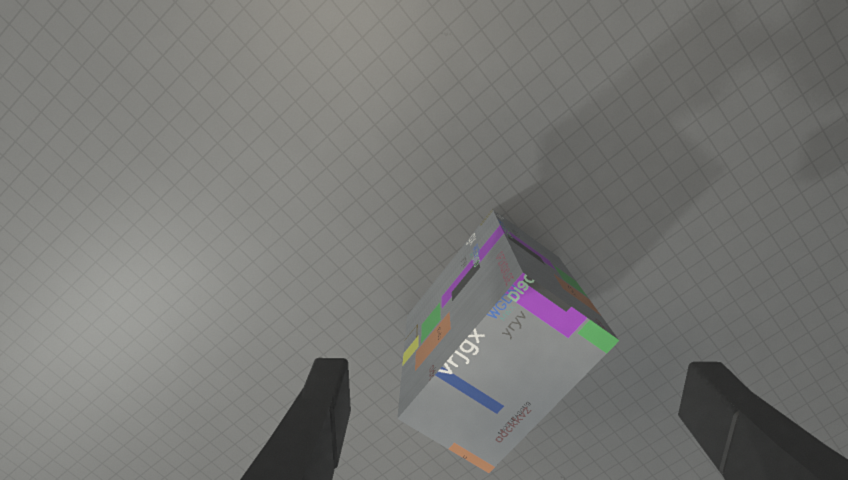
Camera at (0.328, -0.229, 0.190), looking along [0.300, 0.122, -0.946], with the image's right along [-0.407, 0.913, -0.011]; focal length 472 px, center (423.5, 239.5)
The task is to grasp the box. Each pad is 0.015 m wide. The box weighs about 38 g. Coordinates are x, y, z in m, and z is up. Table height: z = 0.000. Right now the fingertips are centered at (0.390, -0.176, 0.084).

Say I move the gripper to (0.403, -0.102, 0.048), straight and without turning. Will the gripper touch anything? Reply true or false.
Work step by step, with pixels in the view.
Path of the gripper's tip: (515, 387) to (663, 427)
Height above the table: 0.084 m to 0.048 m
After 0.037 m, a finger hits the box at (423, 387).
Answer: true

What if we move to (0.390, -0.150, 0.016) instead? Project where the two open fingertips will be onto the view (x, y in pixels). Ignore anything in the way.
(437, 307) and (653, 309)

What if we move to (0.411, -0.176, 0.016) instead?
(356, 326) and (569, 328)
